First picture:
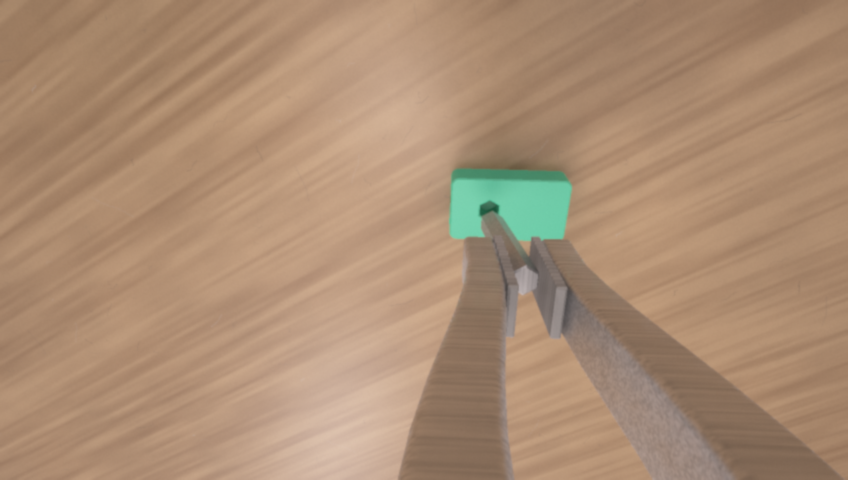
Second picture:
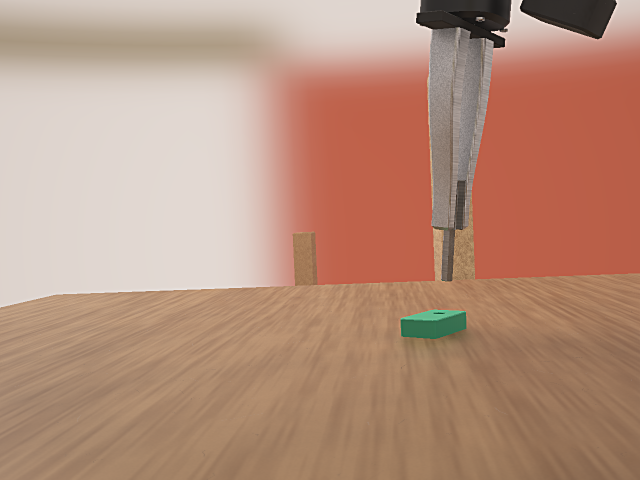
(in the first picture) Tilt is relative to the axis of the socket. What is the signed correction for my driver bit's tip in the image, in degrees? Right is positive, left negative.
6°

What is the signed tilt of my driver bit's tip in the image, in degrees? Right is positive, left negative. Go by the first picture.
-6°

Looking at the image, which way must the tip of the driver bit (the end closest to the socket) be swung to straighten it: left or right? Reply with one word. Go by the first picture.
right

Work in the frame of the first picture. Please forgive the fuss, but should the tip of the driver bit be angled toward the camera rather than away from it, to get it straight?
Yes

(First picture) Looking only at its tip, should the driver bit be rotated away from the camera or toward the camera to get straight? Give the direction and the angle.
Toward the camera, 7°

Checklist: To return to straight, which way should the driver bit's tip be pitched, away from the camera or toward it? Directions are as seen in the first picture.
The tip should be pitched 7° toward the camera.

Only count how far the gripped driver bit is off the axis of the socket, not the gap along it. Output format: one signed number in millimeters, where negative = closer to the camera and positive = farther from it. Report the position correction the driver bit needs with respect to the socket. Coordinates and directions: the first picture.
5.4

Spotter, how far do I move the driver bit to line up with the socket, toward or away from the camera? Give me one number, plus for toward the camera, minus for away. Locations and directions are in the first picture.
-5.4 mm
